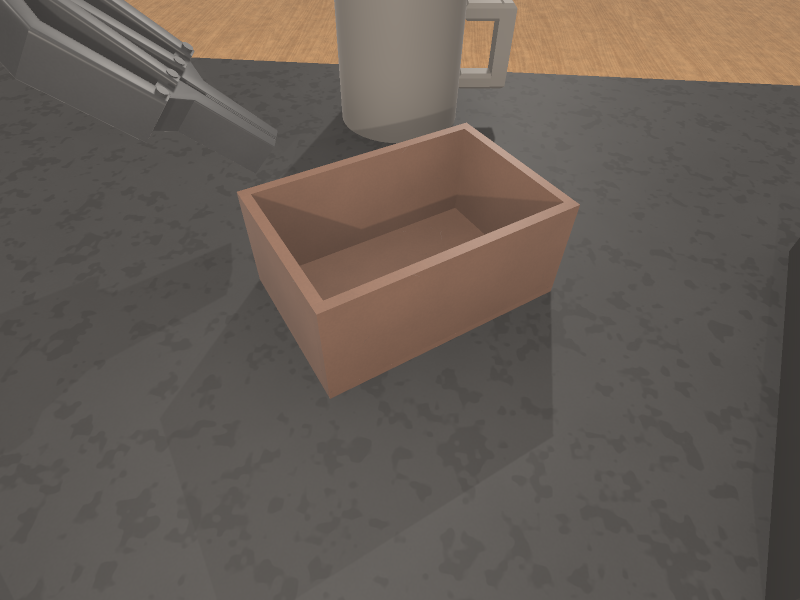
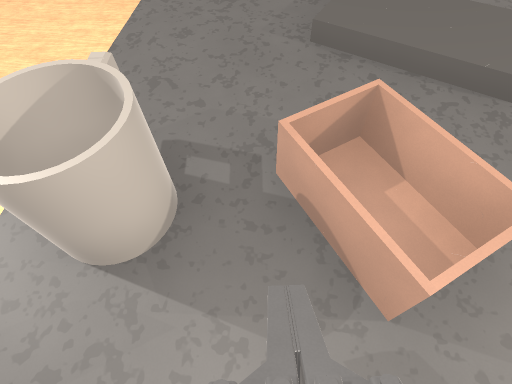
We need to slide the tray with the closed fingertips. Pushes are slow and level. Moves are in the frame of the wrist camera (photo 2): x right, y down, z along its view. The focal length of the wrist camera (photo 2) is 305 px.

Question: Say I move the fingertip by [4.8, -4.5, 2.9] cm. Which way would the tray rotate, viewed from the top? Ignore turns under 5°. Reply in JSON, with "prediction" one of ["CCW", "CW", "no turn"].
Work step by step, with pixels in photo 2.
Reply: The push goes from [286, 303] to [376, 192].
In photo 2, it goes mostly up.
The center of mass is at [380, 193]. Projected to the push's height, it's at [388, 178].
The push's line passes through the center of mass.
Pushing up, through the center of mass, slides it with almost no turn.
Answer: {"prediction": "no turn"}
